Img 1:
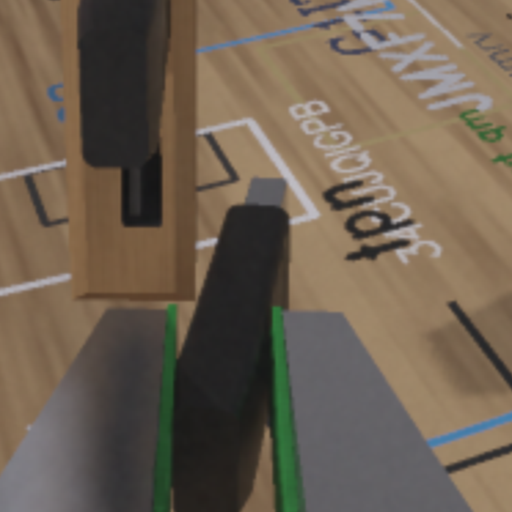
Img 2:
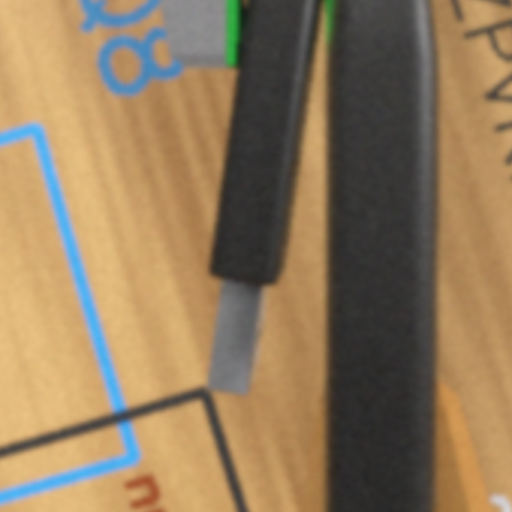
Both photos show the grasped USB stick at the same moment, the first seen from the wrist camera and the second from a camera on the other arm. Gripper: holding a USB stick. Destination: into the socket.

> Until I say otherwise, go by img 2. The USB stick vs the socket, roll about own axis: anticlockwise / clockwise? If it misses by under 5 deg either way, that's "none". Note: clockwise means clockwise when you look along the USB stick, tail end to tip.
none

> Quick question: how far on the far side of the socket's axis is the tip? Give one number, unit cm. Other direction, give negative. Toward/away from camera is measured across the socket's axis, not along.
+0.54

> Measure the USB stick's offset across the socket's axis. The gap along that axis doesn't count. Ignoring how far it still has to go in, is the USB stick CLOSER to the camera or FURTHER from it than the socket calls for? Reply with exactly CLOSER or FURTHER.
FURTHER

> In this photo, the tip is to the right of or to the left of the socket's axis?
Left

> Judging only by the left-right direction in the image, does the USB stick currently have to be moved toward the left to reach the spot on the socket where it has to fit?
No

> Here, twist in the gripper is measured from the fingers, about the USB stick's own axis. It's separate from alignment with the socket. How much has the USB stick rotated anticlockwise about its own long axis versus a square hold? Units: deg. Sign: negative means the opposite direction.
+1
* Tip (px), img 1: (269, 221)
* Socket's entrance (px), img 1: (141, 181)
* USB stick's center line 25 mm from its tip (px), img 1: (243, 321)
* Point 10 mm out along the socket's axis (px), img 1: (136, 216)
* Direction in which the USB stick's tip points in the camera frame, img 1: [0.17, -0.26, 0.95]
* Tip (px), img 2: (231, 384)
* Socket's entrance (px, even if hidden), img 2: (377, 405)
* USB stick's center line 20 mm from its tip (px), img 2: (257, 201)
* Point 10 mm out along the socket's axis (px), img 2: (377, 311)
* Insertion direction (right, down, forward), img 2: [0.00, 1.00, 0.02]
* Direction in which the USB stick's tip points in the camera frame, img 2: [-0.15, 0.99, 0.02]
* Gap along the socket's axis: 0.13 cm
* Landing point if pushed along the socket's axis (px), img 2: (231, 395)
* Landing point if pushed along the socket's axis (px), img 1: (268, 216)
